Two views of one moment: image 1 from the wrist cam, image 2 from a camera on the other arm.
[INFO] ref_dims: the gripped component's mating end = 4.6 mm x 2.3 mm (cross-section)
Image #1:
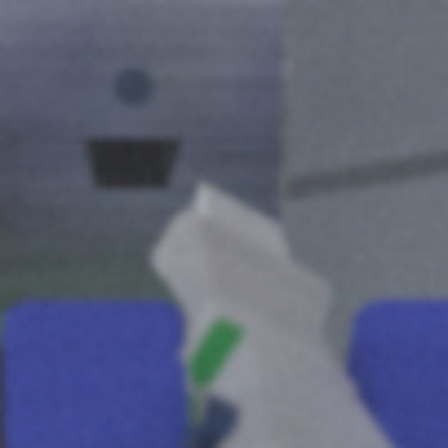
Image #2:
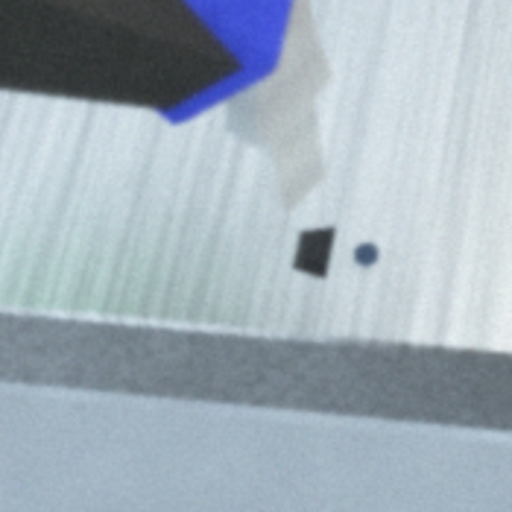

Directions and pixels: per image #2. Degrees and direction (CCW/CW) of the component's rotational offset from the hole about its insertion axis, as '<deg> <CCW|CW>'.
30.3 CW
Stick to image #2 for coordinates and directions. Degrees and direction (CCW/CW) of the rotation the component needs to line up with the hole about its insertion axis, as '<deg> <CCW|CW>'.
30.3 CCW
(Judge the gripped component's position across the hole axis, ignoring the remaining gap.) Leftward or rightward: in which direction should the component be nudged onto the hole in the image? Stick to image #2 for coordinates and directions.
Rightward
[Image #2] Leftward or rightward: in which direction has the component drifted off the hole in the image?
Leftward
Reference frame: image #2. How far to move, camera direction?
4.1 mm away from the camera.
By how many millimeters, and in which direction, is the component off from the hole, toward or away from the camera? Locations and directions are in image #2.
4.1 mm toward the camera
